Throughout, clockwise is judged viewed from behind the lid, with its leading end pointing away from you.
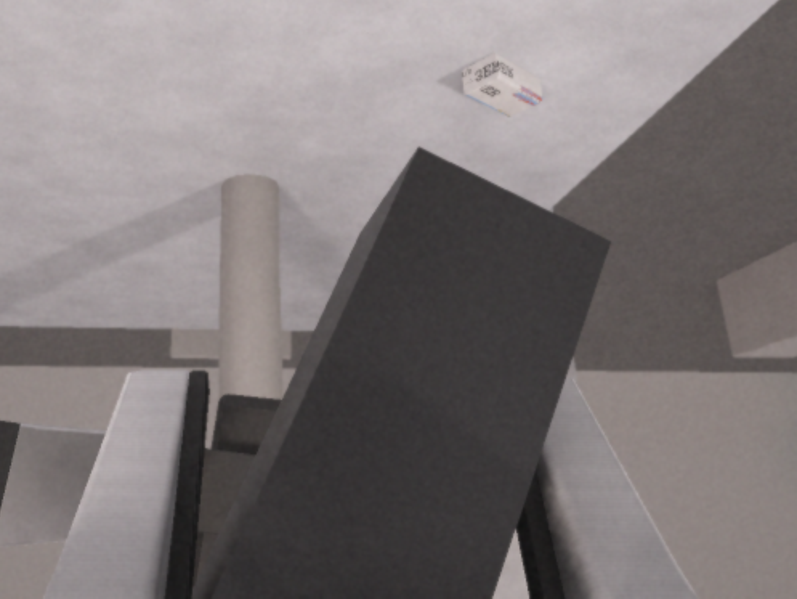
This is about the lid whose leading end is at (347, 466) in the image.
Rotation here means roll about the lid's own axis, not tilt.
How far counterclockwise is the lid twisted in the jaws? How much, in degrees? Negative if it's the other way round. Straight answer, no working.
-25
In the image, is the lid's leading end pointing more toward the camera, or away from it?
Away
